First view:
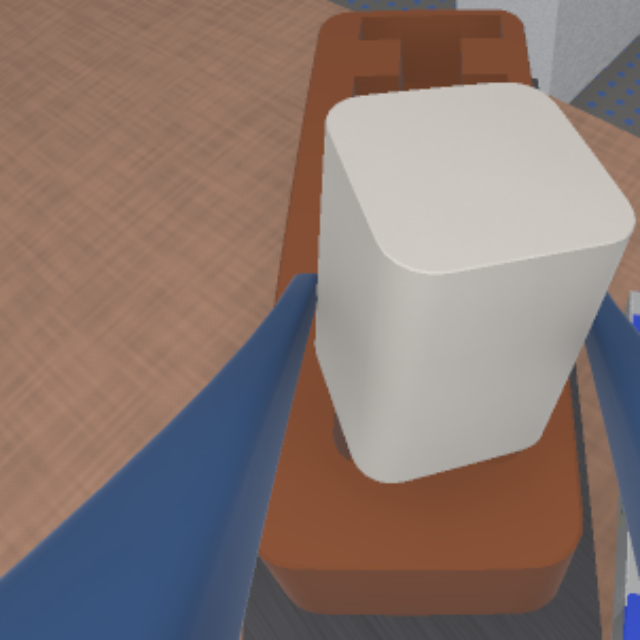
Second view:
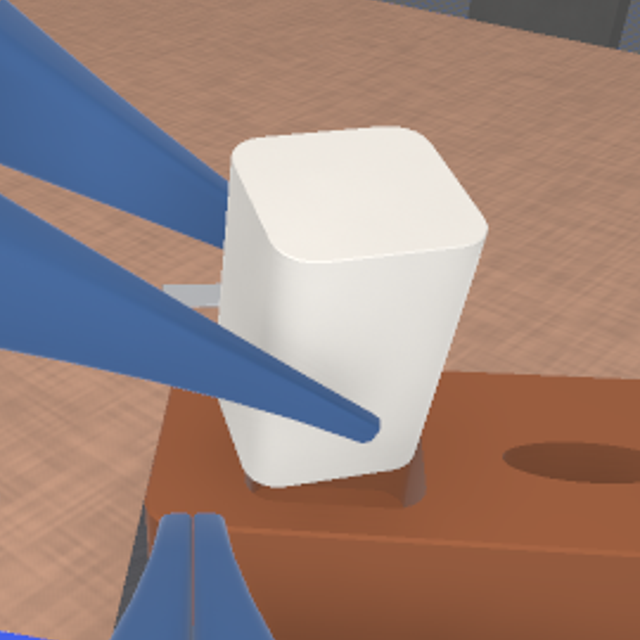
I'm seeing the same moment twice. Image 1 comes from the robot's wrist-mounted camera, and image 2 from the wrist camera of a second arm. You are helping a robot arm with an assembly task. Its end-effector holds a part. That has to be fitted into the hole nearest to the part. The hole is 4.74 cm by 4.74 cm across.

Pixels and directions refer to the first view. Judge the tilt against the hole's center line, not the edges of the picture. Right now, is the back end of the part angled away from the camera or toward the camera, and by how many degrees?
Away from the camera, 4 degrees

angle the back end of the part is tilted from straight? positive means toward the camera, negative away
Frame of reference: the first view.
-4°

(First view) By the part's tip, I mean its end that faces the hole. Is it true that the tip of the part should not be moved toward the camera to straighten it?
Yes

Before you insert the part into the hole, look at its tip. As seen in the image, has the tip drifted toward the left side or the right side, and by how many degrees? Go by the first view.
The left side, 9 degrees

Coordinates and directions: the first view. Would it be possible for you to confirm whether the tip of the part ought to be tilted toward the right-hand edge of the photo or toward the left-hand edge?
It ought to be tilted toward the right-hand edge.

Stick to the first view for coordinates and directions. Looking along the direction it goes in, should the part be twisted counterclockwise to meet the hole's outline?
No.

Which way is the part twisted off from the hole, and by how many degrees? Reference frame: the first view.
Counterclockwise, 20°

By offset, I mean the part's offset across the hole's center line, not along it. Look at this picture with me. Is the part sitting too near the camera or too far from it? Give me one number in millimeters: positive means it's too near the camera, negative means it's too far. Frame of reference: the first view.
+7.2 mm

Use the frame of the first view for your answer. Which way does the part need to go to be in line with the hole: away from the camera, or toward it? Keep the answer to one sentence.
It needs to go away from the camera.

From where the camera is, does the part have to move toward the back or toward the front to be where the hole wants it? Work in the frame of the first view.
back

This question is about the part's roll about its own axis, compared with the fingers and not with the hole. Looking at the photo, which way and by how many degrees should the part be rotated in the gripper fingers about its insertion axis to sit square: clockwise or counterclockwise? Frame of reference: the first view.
clockwise, 21°

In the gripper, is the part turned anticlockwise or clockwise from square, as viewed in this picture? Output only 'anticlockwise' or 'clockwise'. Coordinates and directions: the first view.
anticlockwise

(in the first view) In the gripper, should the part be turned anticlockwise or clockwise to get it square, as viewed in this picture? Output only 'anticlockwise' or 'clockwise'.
clockwise
